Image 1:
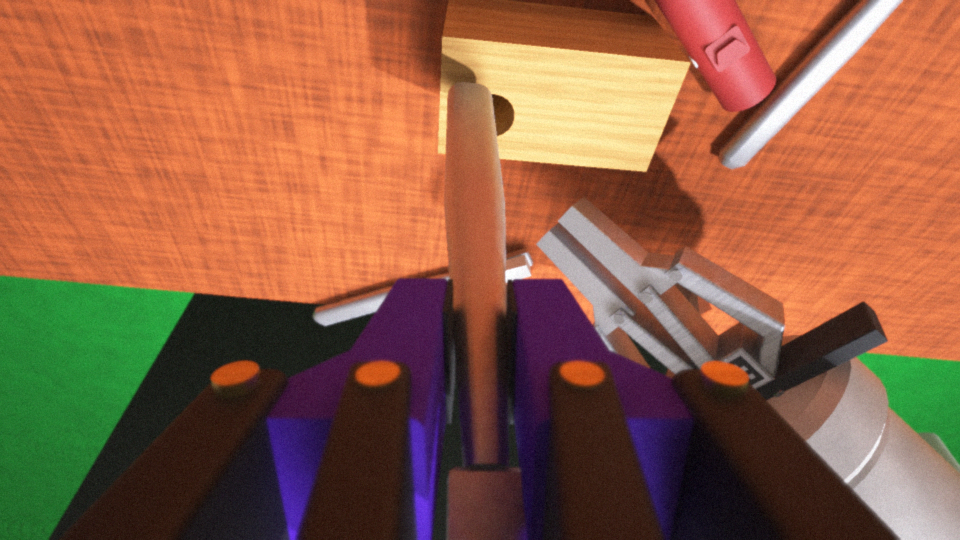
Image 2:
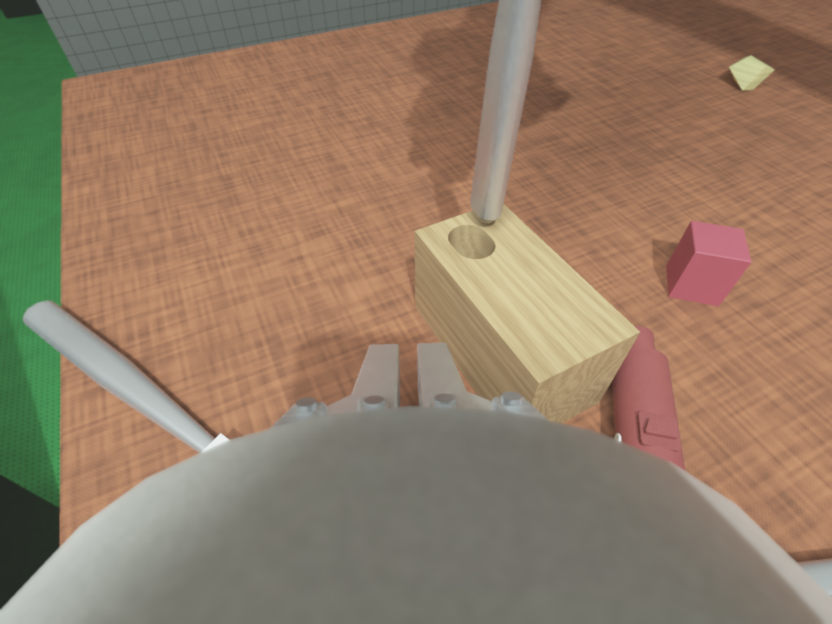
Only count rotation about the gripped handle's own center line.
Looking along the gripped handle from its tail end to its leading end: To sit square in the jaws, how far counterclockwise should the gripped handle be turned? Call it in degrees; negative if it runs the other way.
+7
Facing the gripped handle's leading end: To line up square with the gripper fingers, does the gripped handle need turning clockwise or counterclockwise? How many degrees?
7° clockwise
